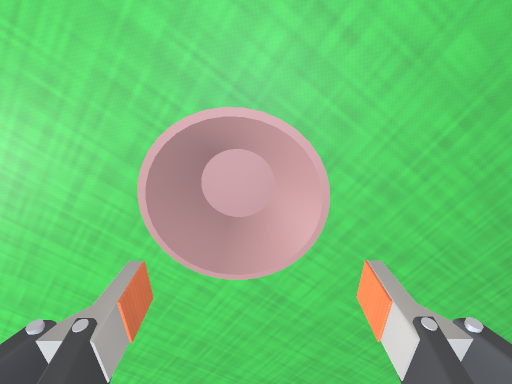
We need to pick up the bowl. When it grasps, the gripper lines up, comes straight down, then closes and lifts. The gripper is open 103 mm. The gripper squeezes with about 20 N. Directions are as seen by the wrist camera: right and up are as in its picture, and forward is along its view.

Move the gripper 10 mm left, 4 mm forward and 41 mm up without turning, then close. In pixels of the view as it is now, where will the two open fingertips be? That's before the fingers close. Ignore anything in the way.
[132, 195] and [336, 195]

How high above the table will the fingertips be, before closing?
19 mm

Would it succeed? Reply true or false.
true
